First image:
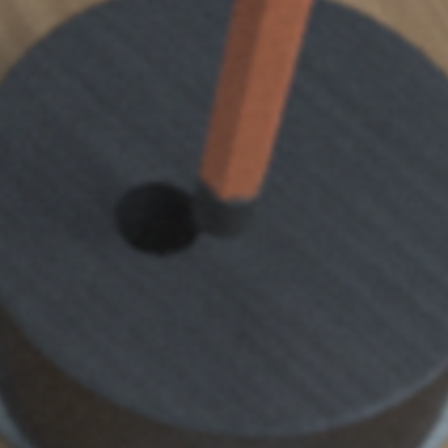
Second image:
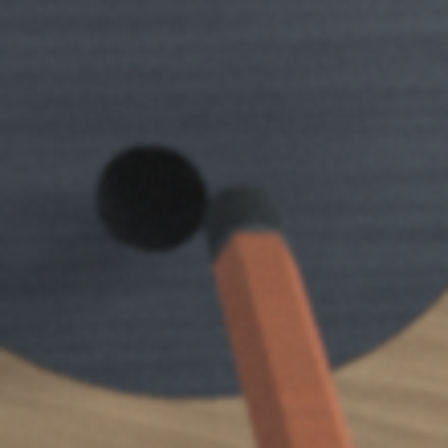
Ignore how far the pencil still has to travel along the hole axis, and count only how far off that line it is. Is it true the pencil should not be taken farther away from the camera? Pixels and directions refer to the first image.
No
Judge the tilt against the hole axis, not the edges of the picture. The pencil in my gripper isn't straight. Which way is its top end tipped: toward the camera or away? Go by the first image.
Toward the camera.
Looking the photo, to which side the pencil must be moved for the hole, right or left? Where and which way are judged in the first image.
Left
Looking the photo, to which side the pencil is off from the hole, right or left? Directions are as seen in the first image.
Right
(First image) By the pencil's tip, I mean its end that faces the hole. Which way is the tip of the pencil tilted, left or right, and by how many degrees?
Left, 2 degrees
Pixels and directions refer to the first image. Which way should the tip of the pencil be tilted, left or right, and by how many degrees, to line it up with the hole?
Right, 2 degrees
